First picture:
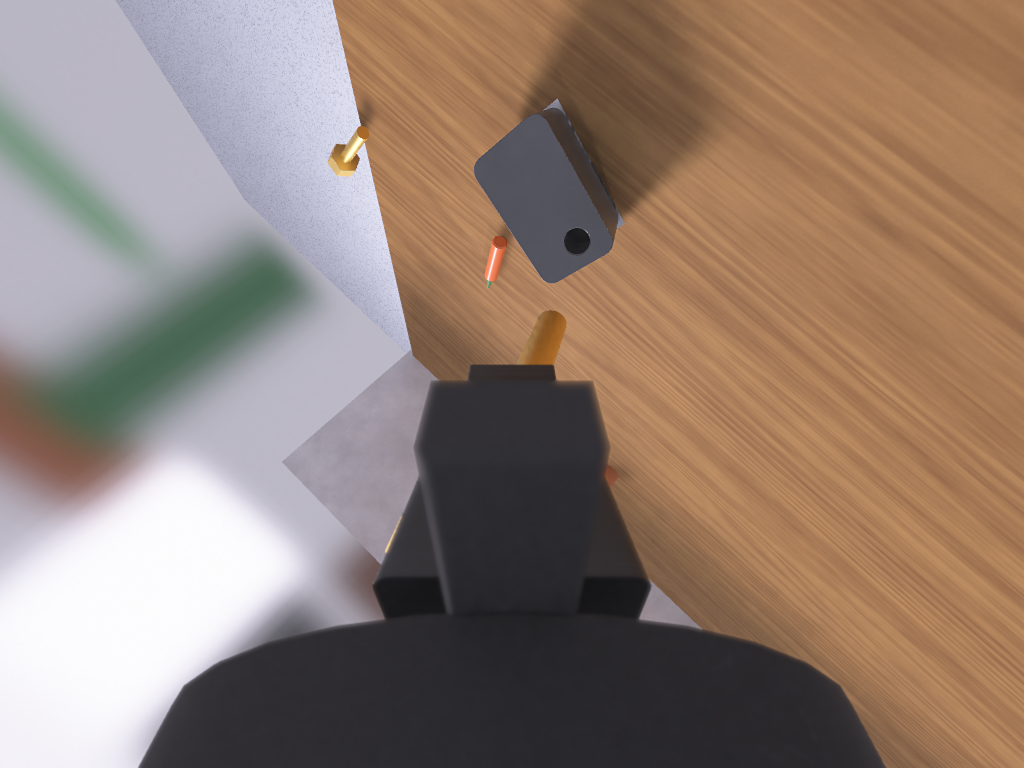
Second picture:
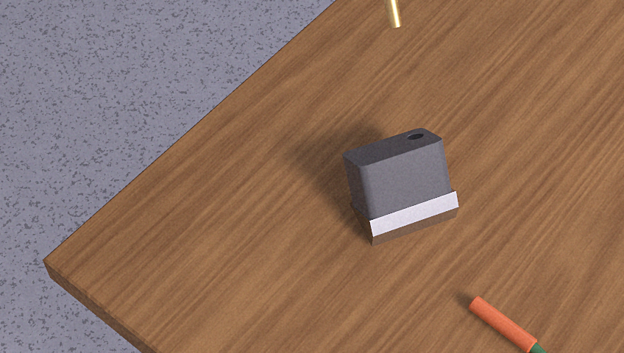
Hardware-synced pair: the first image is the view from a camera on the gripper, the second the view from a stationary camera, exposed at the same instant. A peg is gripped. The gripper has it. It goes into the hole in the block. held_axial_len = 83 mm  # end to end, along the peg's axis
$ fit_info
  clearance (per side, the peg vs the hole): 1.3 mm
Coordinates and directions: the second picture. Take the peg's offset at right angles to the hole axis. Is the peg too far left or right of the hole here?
right
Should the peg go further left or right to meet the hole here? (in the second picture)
left
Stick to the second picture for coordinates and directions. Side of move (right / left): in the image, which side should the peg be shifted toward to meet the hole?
Left
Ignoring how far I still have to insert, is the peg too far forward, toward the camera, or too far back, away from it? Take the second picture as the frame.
It's too far back.
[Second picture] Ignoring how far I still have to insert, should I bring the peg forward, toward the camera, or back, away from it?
I should bring it forward.
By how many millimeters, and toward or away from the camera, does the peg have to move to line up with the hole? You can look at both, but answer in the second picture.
3.4 mm toward the camera.
